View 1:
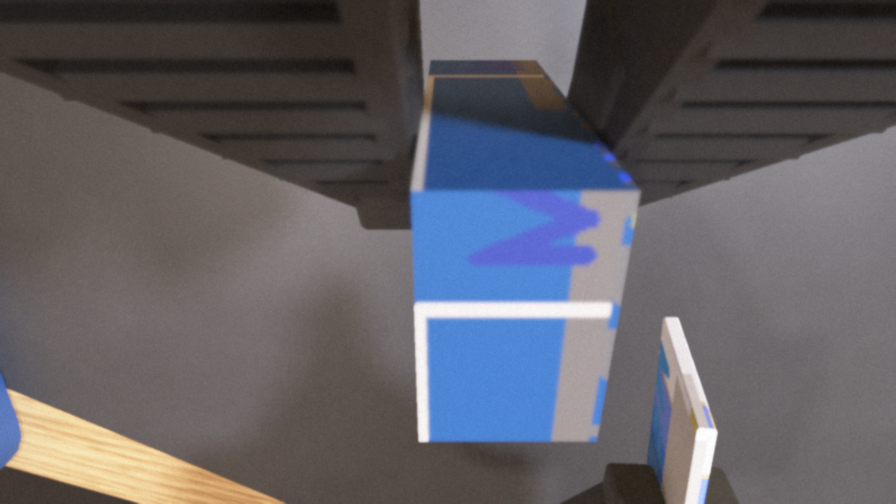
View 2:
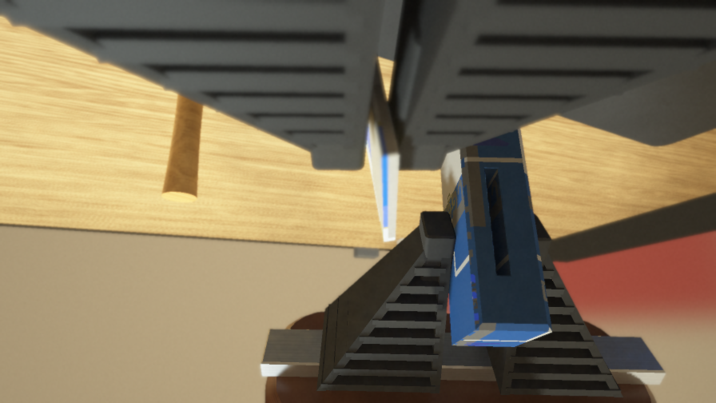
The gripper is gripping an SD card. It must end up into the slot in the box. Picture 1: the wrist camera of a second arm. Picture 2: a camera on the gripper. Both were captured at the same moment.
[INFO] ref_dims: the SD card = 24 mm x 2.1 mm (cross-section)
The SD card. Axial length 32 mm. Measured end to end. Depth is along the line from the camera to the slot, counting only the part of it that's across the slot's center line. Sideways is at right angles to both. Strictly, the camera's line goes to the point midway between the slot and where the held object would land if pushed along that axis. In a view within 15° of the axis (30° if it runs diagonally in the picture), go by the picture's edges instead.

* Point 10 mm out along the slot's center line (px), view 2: (512, 198)
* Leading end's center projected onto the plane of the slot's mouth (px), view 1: (705, 293)
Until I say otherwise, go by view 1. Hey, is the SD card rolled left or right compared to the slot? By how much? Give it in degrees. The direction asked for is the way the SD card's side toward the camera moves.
Left, 10°
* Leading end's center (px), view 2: (378, 182)
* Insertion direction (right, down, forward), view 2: [-0.01, 0.42, 0.91]
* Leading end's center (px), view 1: (686, 365)
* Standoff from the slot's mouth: 11.5 mm
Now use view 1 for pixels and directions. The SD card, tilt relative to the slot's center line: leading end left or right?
Left
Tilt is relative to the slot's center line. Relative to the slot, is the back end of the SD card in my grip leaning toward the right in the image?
Yes
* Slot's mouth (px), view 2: (497, 218)
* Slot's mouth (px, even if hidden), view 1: (497, 302)
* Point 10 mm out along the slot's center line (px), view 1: (494, 366)
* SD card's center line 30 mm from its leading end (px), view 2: (374, 84)
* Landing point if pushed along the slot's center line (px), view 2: (375, 207)
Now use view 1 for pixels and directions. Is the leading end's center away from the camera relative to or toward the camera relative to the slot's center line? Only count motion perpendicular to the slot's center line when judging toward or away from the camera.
Away
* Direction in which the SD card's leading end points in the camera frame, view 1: [-0.07, -0.89, -0.45]
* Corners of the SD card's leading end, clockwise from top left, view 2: (363, 131), (373, 129), (395, 240), (383, 242)
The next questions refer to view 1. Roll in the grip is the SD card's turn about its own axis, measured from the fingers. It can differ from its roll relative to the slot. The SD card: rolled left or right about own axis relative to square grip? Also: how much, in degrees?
Left, 8°
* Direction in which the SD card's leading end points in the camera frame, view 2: [0.06, 0.39, 0.92]
